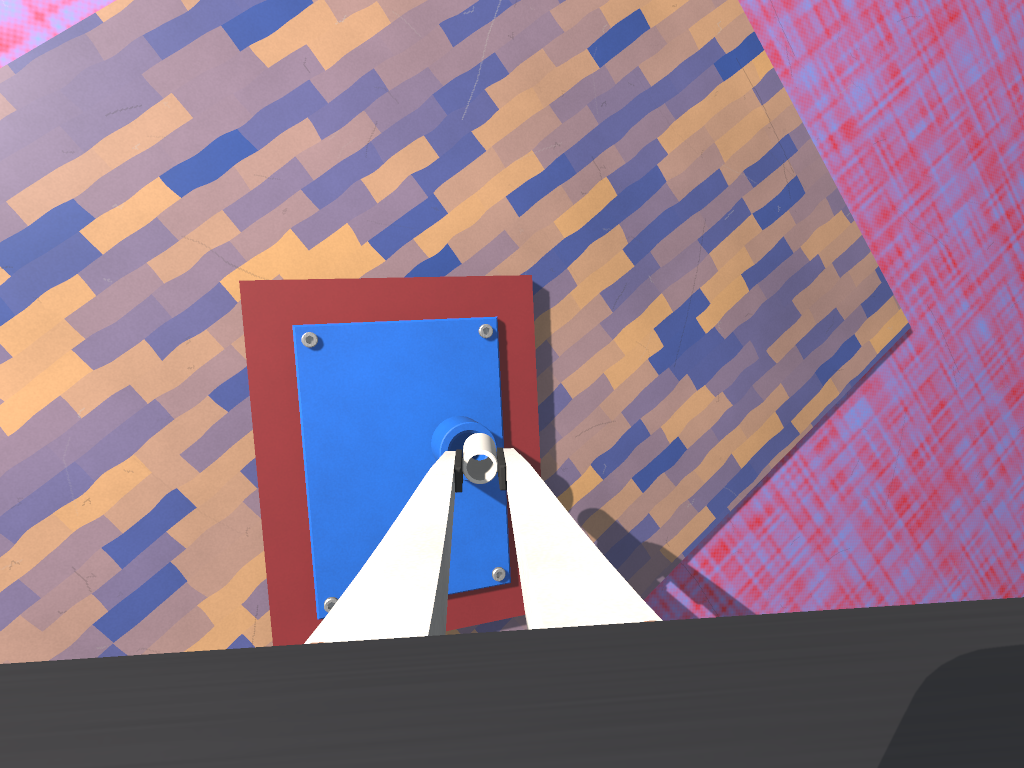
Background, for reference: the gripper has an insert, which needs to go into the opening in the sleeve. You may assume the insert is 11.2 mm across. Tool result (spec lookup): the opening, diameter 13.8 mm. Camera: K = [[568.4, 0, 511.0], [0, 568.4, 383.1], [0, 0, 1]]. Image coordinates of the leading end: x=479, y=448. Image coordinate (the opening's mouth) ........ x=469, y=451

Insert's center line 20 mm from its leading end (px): x=480, y=466
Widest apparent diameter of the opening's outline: 38 px
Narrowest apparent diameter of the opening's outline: 36 px
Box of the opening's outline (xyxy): [450, 433, 487, 470]
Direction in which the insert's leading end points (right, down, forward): [-0.07, -0.17, 0.98]
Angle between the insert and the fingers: 0 deg
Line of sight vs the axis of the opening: 18 deg
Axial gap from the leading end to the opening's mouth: 12 mm
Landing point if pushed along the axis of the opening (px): x=471, y=442
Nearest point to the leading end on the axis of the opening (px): x=477, y=458
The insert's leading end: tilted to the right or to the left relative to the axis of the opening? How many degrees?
Right, 14 deg
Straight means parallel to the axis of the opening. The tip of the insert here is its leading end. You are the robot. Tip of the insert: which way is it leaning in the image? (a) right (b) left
a
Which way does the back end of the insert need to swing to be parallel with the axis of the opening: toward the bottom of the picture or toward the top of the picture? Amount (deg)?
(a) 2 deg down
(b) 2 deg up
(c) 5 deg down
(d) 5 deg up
d
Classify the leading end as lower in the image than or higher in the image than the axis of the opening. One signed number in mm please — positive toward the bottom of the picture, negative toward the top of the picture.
-3
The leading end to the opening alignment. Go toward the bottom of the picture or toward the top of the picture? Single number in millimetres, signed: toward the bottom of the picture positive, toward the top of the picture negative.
3
